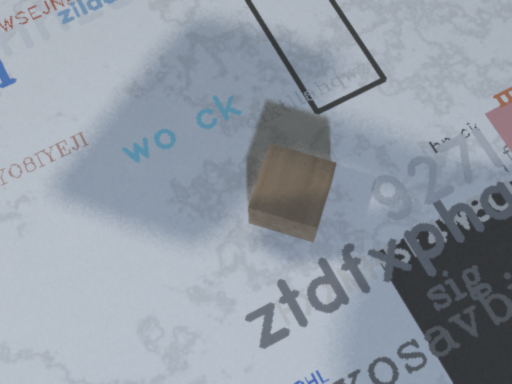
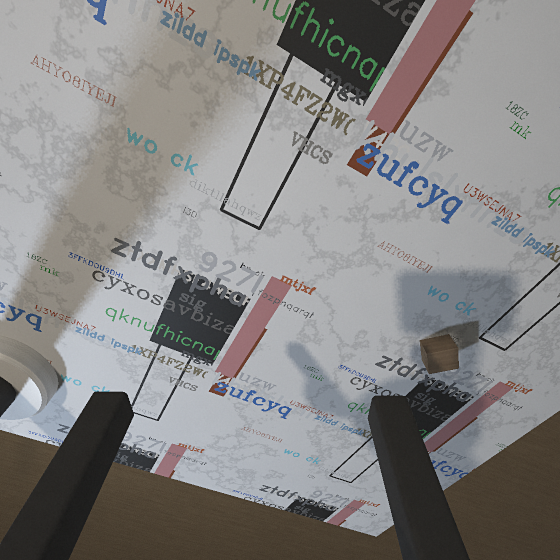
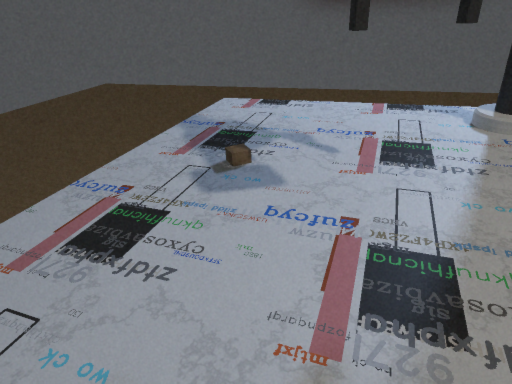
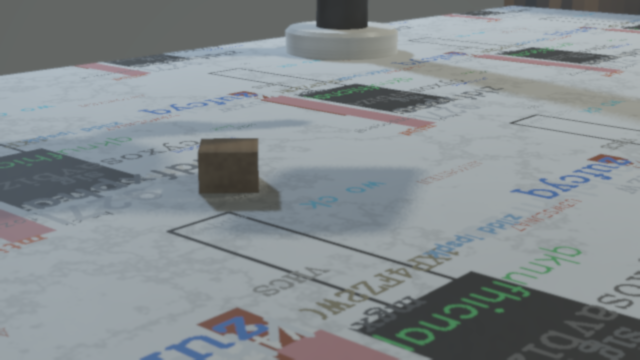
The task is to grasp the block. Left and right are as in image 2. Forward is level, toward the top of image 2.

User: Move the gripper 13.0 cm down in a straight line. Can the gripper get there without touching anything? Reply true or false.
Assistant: true
